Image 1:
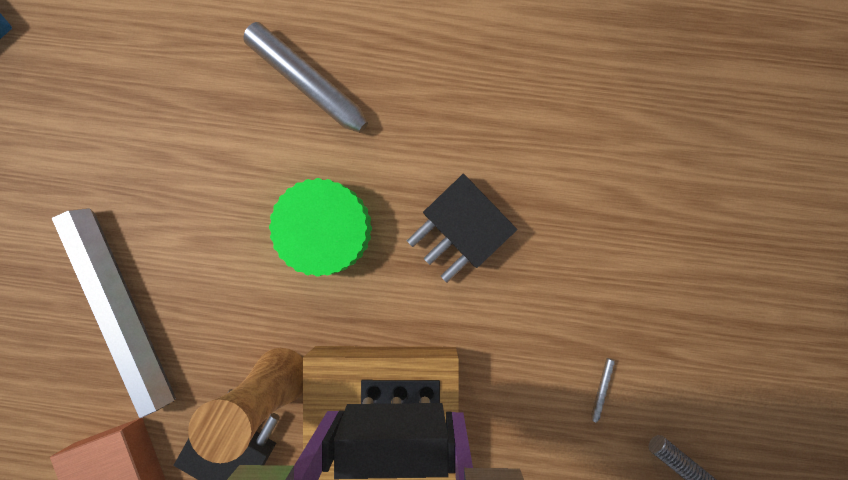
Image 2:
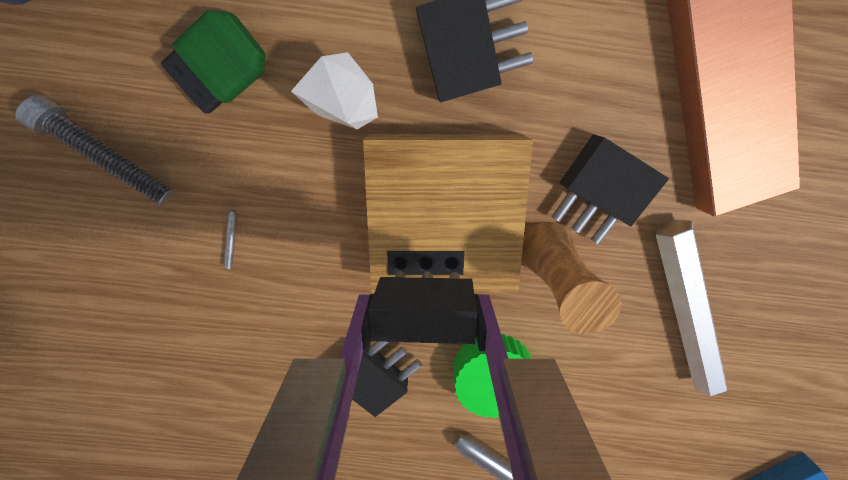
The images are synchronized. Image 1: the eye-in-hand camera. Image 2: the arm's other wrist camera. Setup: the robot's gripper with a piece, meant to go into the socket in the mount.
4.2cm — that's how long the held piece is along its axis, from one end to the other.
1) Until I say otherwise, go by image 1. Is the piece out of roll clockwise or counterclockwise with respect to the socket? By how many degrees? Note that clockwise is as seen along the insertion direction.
0°
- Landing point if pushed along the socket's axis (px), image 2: [427, 265]
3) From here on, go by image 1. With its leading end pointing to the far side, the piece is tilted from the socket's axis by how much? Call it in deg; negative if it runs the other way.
-1
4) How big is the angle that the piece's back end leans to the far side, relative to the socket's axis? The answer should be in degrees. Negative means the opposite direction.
1
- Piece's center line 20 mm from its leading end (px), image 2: [425, 297]
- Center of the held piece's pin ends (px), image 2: [427, 276]
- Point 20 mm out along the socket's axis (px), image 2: [425, 284]
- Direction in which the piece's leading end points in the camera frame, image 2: [0.05, -0.33, 0.94]
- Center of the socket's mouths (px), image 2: [425, 264]
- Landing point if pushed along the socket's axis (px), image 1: [398, 392]
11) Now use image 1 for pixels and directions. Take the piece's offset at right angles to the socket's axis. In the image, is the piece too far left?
Yes
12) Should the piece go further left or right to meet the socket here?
right
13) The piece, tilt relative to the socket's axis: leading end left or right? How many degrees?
3° left
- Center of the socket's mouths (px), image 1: [400, 394]
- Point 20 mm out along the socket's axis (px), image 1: [396, 413]
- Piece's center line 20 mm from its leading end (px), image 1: [394, 425]
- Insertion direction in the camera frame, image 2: [0.00, -0.37, 0.93]
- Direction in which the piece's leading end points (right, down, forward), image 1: [-0.03, -0.04, 1.00]
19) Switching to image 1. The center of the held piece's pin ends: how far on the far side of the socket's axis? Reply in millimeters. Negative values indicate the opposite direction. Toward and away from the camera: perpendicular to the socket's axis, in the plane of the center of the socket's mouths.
-0.6
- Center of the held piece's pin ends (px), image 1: [396, 402]
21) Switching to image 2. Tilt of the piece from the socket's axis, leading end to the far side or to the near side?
Far side
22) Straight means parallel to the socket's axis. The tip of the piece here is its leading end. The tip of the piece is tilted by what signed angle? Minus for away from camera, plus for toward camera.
-2°
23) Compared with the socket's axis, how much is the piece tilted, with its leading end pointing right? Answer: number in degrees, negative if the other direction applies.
3
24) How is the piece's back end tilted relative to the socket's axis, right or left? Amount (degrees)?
3° left
